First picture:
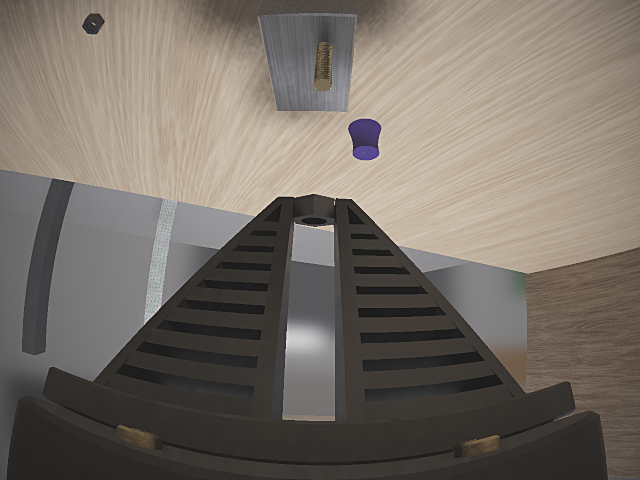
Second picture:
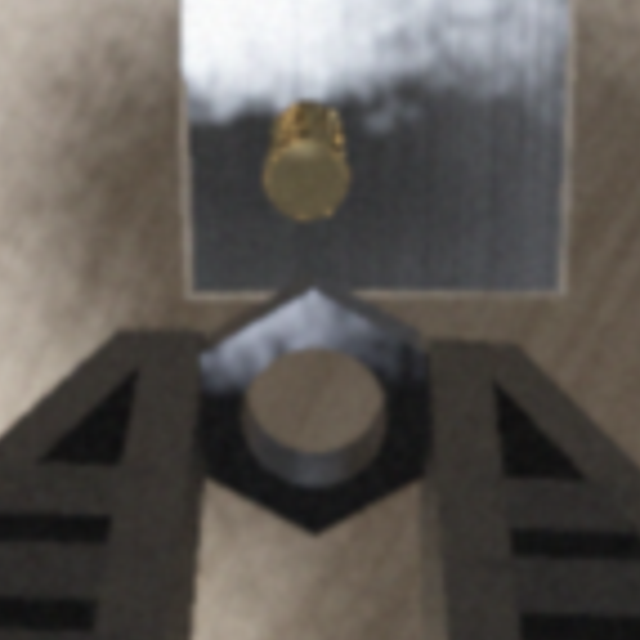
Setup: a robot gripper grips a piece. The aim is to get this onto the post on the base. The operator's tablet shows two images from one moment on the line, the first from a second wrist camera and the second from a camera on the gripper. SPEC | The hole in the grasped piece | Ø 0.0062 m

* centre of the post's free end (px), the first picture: (322, 85)
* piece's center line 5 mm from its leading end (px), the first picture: (314, 220)
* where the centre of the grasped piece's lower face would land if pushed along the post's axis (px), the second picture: (313, 200)

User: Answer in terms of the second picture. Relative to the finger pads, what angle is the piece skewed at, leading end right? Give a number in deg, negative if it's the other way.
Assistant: 0
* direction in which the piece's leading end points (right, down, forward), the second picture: [-0.01, -0.36, 0.93]

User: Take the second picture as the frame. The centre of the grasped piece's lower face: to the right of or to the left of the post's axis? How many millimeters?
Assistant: 1 mm right

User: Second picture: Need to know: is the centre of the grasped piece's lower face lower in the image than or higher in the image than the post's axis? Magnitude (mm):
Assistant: 1 mm lower

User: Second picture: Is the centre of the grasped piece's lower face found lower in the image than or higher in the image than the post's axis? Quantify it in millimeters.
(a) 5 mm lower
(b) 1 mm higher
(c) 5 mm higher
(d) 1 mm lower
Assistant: d
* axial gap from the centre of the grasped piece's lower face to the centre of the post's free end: 42 mm
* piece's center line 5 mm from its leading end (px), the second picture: (314, 416)
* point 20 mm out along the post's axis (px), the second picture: (305, 245)
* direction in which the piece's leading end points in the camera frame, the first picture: [0.03, -0.98, 0.21]
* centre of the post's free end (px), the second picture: (306, 180)
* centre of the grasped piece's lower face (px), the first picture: (314, 201)
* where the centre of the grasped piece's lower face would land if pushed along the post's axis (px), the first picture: (321, 82)

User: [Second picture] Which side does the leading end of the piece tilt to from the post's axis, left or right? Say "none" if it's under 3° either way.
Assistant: none
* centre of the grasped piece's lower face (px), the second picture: (315, 387)
